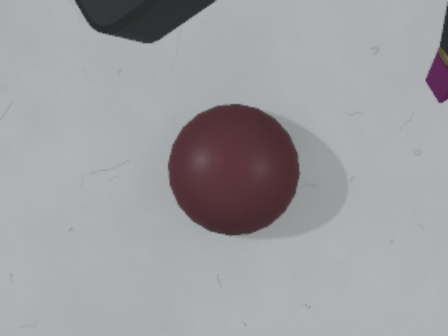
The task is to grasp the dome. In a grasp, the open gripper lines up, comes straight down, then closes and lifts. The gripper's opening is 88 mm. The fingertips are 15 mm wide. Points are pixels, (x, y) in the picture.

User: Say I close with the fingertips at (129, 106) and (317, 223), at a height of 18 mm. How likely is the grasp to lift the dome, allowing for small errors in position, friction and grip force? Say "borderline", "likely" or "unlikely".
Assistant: borderline
